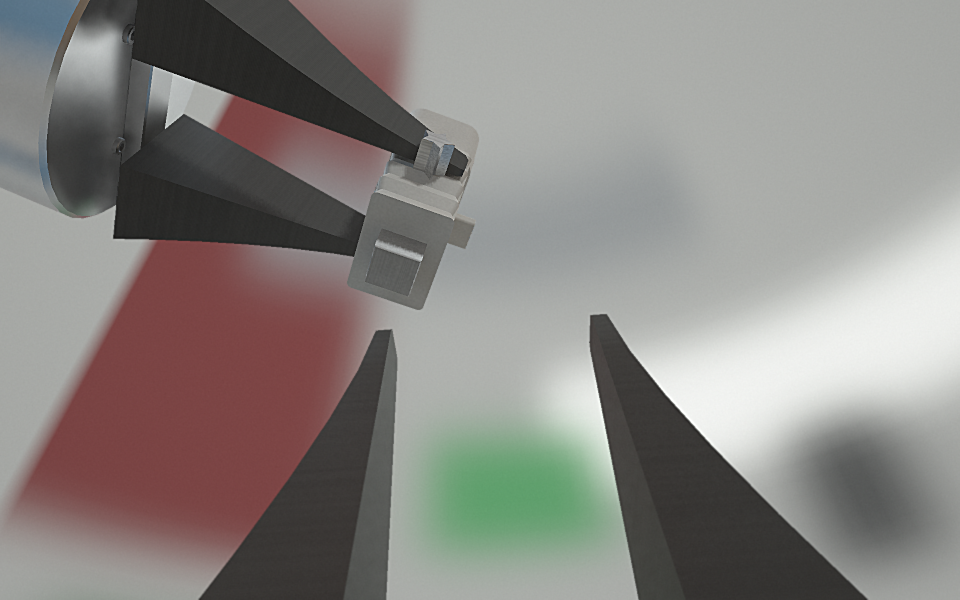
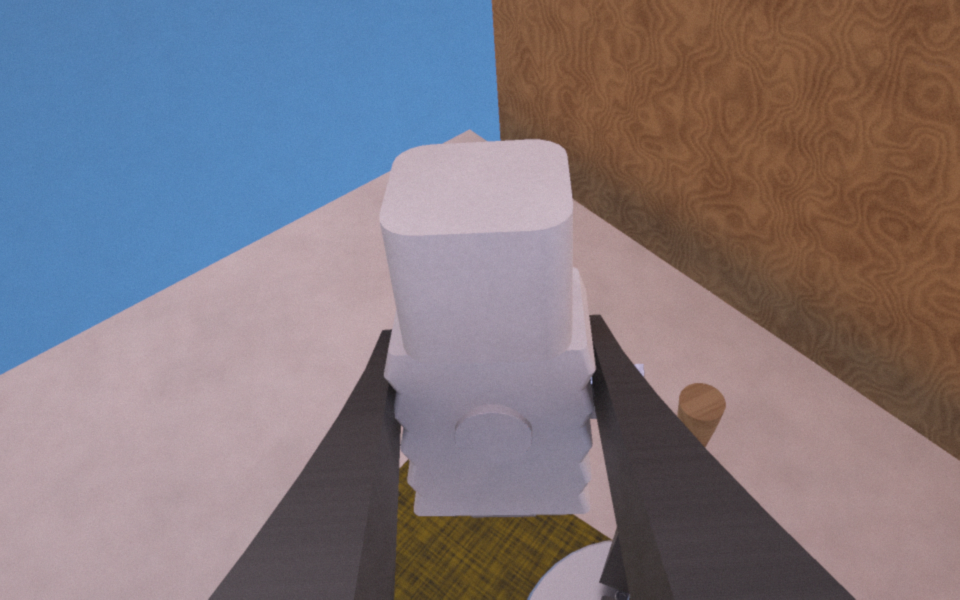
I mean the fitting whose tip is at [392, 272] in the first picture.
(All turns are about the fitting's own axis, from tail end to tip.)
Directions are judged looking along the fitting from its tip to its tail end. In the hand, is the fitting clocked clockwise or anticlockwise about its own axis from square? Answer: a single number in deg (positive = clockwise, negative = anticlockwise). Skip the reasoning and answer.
-4

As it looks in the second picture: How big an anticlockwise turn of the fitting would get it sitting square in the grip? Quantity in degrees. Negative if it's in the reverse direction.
4
